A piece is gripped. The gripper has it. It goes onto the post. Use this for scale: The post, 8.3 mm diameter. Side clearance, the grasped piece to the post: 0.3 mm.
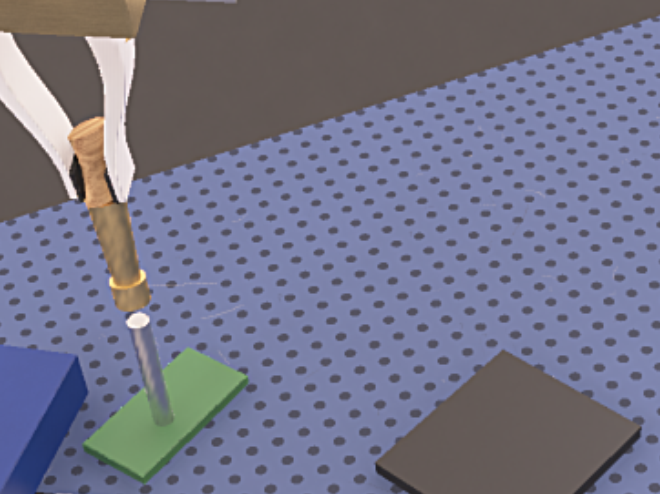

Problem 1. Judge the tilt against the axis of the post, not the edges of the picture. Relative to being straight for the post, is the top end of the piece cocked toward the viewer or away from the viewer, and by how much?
Away from the viewer, 9°
